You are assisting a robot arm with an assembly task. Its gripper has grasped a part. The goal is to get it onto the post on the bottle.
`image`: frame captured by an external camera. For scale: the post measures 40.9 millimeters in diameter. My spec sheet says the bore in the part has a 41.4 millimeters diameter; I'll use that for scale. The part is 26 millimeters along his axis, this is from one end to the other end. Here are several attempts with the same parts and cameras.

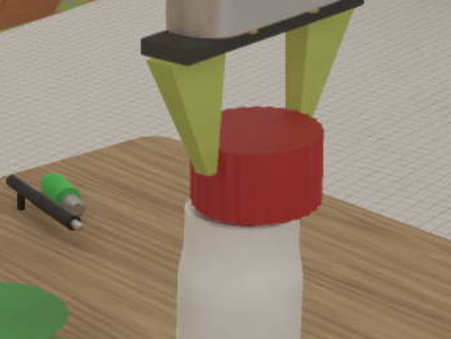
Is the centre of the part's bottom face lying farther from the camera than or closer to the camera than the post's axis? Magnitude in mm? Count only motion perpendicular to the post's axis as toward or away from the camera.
closer, 6 mm
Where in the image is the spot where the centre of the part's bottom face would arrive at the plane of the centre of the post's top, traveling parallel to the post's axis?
(255, 212)

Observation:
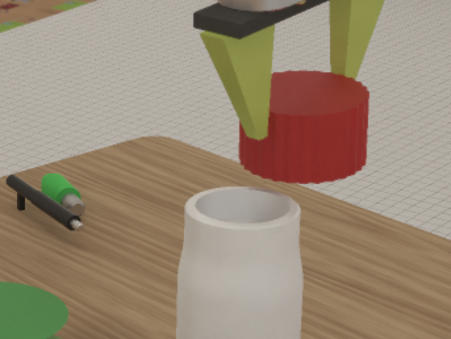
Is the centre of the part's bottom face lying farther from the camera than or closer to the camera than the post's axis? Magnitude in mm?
farther, 28 mm
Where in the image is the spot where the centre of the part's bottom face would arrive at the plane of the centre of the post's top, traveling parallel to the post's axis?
(301, 180)

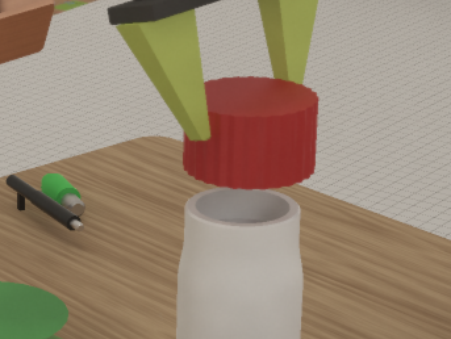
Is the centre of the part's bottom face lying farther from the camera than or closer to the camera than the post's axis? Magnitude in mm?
closer, 2 mm
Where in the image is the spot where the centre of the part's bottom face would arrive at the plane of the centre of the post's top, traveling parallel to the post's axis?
(247, 208)

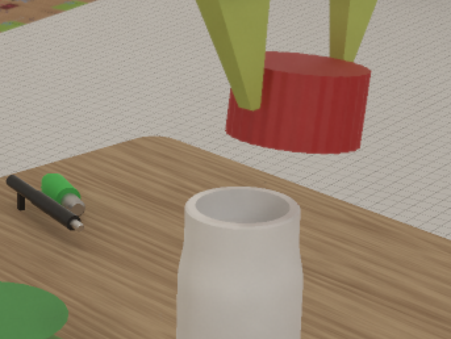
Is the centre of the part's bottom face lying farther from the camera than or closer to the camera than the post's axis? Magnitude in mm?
closer, 11 mm
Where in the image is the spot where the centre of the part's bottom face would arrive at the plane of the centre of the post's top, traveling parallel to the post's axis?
(288, 219)

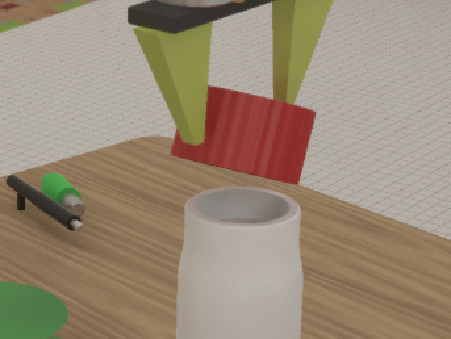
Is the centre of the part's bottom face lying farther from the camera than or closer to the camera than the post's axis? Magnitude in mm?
closer, 4 mm
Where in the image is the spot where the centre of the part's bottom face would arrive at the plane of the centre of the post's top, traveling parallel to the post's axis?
(232, 209)

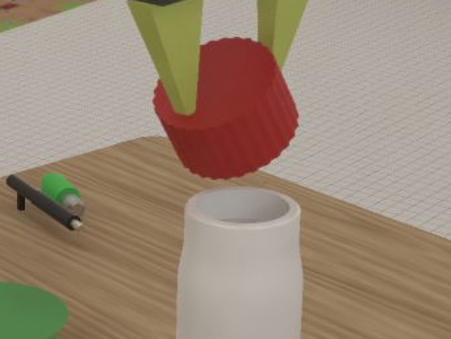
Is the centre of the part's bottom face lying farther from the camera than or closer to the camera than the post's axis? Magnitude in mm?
farther, 19 mm
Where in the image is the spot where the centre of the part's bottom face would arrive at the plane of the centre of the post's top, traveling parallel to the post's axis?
(235, 186)

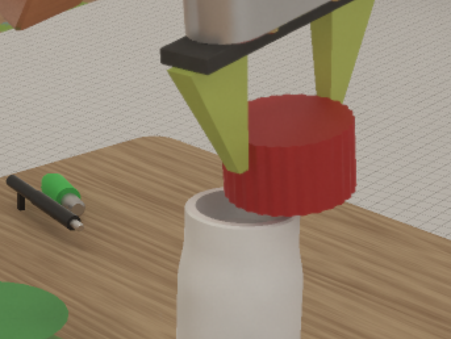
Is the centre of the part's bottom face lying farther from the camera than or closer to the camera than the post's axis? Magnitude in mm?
closer, 2 mm
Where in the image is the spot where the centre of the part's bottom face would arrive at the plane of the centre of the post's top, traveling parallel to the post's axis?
(288, 209)
